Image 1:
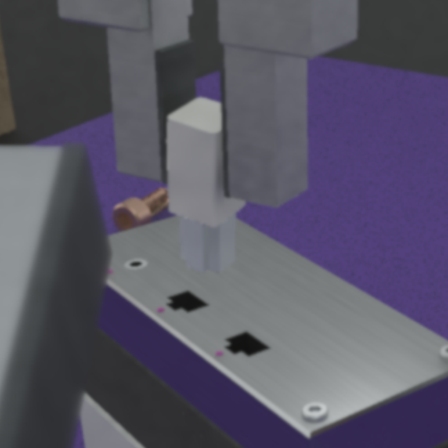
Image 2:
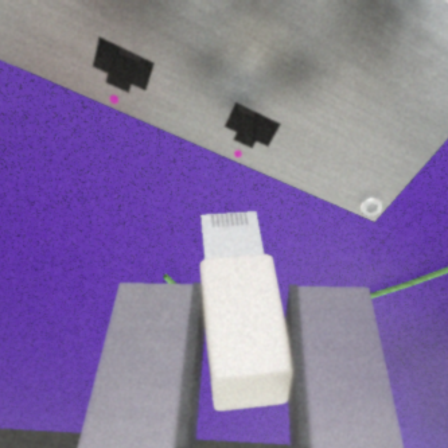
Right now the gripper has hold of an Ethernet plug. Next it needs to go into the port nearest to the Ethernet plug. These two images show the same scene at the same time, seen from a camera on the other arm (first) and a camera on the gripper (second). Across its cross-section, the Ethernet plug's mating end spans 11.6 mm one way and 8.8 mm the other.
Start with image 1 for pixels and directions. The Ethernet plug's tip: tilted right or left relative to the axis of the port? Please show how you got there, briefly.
Tip at [207, 260]
30 mm back along its center line: [207, 153]
If it were straight, that would be at [197, 145]
The difference has a component of 9.1 px right
At about 4.32 px/mm, that's 9.1 / 4.32 = 2.1 mm
Its back end leans asin(2.1 / 30) = 4° that way, so its tip points left
=> left
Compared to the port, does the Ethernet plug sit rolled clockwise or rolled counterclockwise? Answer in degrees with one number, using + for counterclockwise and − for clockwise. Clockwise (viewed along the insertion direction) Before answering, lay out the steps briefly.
Across its tip, its midline runs from [188, 252] to [227, 267]
Matched to the port, that would run from [195, 249] to [220, 271]
So it's rolled about 24° counterclockwise
=> +24
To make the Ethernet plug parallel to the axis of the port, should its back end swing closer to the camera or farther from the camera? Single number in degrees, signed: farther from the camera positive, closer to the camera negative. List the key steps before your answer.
Tip at [207, 260]
30 mm back along its center line: [207, 153]
If it were straight, that would be at [197, 145]
The difference has a component of 6.9 px closer to the camera
At about 1.46 px/mm, that's 6.9 / 1.46 = 4.7 mm
Its back end leans asin(4.7 / 30) = 9° that way, so its tip points farther from the camera
=> +9
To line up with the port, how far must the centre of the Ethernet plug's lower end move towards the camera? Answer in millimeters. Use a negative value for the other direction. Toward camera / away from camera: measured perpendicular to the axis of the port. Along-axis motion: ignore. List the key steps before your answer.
Image 1: tip at [207, 260], port at [247, 343]
Image 2: tip at [228, 223], port at [252, 125]
Let g be the gap along the axis, d the offset away from image 1's camera, and s the offset to the right in image 1
s ≈ -8.2 mm
In image 1 it looks 21.3 mm out along the axis: 0.87 g + 0.49 d + 0.01 s = 21.3
In image 2 it looks 20.1 mm out along the axis: 0.5 g - 0.69 d - 0.53 s = 20.1
Solving: g = 26.6 mm, d = -3.6 mm
=> -3.6
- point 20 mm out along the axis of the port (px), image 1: [242, 274]
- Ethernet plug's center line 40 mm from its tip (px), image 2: [251, 390]
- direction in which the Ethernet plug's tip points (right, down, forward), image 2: [-0.14, -0.83, 0.54]
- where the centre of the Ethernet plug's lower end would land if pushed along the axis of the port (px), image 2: [234, 153]
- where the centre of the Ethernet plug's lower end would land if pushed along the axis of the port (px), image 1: [216, 353]
